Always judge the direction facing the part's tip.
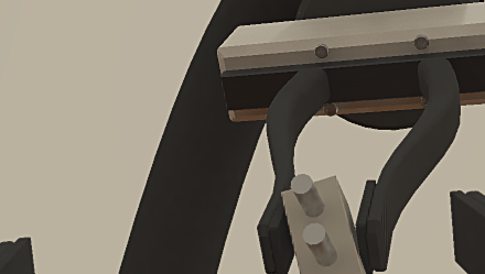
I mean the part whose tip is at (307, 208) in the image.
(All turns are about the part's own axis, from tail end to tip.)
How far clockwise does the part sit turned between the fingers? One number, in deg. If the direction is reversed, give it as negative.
-16
